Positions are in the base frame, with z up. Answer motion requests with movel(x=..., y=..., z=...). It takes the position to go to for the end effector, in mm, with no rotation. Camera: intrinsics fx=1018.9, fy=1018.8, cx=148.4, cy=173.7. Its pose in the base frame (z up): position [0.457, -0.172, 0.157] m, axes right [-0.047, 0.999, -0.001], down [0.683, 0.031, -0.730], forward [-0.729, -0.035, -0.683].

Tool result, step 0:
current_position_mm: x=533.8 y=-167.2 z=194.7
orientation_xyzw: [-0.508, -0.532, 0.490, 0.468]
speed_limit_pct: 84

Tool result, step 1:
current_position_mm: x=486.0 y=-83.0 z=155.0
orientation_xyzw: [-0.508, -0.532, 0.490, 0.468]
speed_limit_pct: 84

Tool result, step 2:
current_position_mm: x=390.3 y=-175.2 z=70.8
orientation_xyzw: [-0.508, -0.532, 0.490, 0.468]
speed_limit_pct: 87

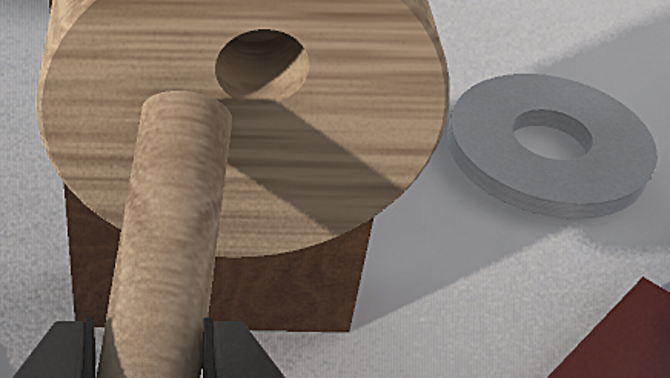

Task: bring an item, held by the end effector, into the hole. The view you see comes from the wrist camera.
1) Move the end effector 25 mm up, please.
movel(x=390.3, y=-175.2, z=95.8)

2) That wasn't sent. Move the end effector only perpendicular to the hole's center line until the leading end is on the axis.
movel(x=390.1, y=-166.5, z=75.6)

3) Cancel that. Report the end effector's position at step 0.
x=533.8 y=-167.2 z=194.7
